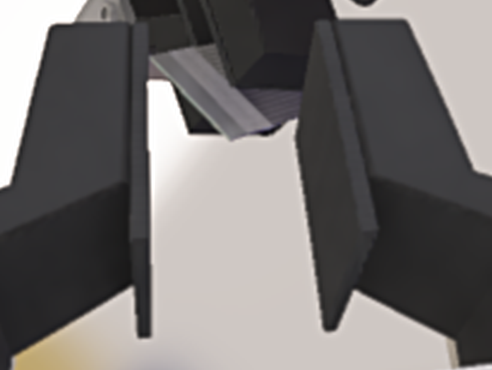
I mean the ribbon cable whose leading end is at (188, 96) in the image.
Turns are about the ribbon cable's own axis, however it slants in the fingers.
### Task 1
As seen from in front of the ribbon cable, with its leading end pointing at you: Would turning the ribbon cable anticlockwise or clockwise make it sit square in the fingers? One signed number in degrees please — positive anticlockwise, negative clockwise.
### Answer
-18
